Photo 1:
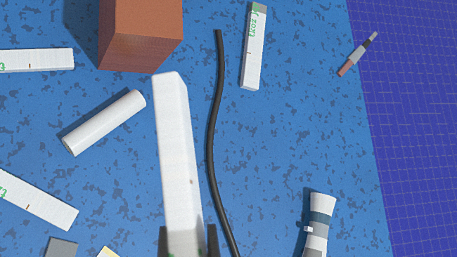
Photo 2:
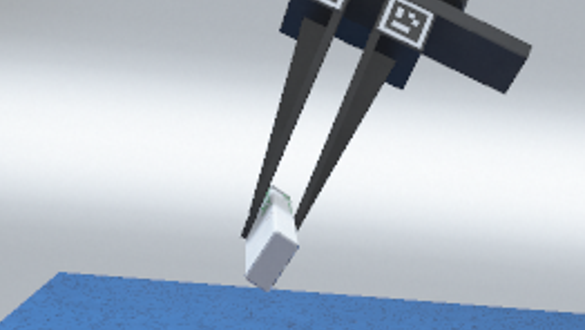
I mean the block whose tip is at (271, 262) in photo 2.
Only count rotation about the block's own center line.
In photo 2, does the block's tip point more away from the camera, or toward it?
toward
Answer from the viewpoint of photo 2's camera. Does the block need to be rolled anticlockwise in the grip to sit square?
yes
